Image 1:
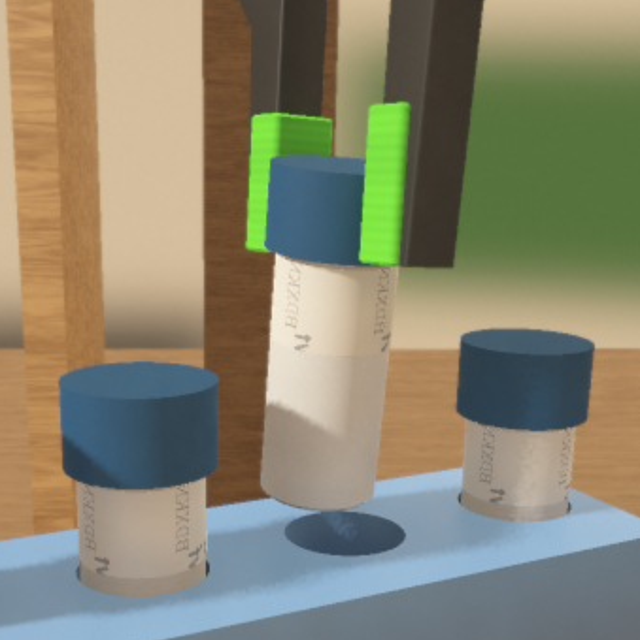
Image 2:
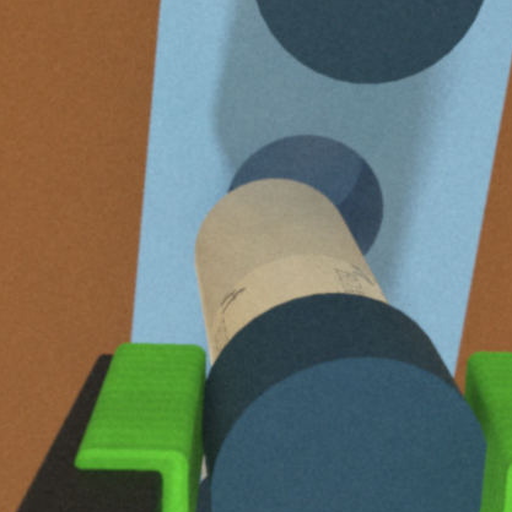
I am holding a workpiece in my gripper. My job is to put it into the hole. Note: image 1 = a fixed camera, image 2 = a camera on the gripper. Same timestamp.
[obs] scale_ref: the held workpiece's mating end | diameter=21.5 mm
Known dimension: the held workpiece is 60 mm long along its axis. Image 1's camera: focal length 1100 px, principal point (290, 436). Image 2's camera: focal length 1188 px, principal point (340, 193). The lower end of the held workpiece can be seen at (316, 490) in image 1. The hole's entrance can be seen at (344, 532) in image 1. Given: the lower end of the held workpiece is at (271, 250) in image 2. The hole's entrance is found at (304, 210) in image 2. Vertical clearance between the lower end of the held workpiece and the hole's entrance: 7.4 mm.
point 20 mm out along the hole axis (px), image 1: (348, 431)
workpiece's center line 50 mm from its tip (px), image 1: (340, 225)
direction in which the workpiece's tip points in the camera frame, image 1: [-0.07, 0.94, 0.34]
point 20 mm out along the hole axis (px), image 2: (314, 263)
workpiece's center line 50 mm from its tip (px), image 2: (333, 429)
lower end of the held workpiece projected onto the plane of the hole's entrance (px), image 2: (269, 231)
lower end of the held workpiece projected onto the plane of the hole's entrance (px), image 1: (316, 527)
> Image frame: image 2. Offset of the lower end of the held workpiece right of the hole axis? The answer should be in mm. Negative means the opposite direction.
-5.4
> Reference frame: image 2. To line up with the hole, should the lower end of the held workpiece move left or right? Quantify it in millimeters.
right, 5.4 mm
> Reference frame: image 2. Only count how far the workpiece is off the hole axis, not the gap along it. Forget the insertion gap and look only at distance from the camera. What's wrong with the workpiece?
Too far from the camera.
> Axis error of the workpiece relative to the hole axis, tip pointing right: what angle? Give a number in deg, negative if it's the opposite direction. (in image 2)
-4.8
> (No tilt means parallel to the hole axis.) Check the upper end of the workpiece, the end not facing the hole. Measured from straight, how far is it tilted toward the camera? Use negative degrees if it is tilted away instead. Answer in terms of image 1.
3.4°
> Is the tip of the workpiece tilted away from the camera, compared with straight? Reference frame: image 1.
Yes
